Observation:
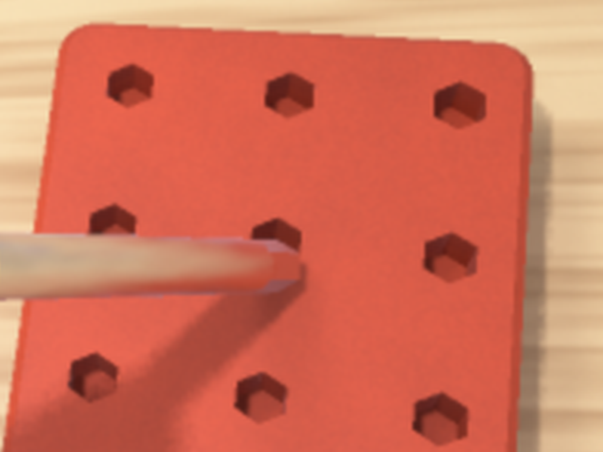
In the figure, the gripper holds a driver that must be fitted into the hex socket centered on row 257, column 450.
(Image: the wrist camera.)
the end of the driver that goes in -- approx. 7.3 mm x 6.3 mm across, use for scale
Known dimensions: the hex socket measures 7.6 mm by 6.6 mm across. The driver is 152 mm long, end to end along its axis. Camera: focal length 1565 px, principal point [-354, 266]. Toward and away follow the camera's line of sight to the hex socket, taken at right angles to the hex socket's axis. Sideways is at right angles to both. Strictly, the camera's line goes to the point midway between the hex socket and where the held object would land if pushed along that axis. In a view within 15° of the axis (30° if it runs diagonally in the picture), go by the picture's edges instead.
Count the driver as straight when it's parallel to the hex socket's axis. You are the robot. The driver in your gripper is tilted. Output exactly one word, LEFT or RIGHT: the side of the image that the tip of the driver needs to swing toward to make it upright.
LEFT

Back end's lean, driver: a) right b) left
b

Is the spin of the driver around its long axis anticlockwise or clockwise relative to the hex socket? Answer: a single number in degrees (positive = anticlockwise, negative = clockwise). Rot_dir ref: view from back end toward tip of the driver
1.5

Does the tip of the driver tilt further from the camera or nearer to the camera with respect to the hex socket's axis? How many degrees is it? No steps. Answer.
Further, 27.3°

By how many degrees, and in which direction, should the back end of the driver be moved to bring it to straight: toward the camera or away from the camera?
27.3°, away from the camera

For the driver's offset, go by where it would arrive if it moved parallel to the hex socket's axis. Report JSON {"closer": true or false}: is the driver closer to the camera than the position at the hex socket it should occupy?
{"closer": true}

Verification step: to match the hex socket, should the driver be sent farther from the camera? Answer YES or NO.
YES
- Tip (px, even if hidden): [277, 266]
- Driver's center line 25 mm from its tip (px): [196, 266]
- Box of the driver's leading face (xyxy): [258, 245, 297, 287]
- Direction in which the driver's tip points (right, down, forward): [0.70, 0.00, 0.71]
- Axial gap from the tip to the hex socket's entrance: 4.1 mm
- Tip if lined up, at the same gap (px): [455, 247]
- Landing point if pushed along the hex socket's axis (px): [275, 276]
